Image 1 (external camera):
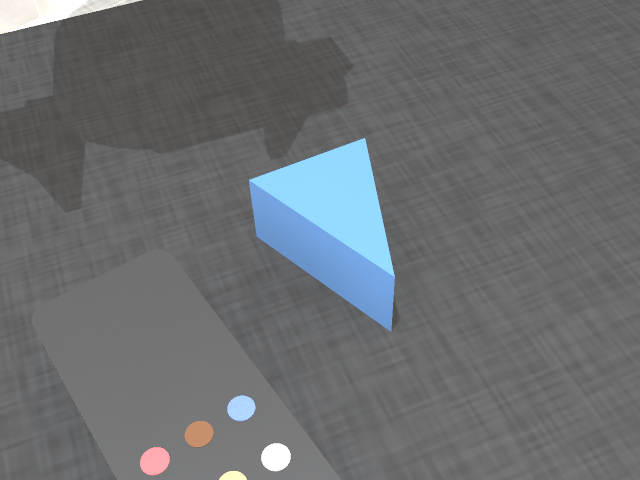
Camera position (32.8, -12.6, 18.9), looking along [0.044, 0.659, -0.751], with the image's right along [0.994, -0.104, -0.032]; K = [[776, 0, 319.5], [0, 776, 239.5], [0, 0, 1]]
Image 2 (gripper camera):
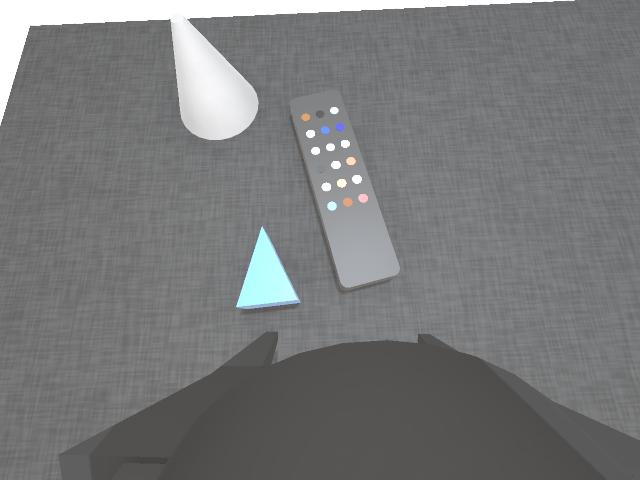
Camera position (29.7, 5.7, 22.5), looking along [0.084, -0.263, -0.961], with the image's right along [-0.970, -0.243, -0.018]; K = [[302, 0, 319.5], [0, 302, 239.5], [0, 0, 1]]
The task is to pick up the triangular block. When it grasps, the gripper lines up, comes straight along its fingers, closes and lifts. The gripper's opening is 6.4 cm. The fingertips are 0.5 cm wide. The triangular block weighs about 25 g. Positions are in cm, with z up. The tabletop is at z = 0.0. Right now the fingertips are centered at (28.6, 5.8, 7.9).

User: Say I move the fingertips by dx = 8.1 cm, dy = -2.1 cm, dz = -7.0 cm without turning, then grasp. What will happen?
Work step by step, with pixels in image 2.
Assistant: Open fingertips: (193, 274) and (282, 275)
Their height above the table: 1.0 cm
Way in: a finger hits the triangular block at (278, 285).
Answer: A finger hits the triangular block on the way in.

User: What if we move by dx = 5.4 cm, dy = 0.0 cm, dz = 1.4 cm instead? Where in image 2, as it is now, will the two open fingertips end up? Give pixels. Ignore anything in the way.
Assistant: (153, 304) and (301, 306)

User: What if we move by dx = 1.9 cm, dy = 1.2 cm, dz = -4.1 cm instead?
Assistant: (252, 346) and (361, 348)

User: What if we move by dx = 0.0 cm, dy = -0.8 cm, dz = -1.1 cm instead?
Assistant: (285, 318) and (414, 320)

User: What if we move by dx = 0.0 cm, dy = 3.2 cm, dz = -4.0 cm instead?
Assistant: (273, 390) and (387, 393)

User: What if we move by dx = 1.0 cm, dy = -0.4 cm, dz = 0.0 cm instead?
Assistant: (259, 322) and (397, 324)

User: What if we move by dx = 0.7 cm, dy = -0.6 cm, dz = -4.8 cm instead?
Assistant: (281, 321) and (385, 322)

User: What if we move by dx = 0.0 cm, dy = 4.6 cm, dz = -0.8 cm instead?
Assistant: (252, 439) and (395, 442)

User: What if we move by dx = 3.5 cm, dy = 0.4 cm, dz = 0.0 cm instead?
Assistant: (203, 324) and (340, 326)
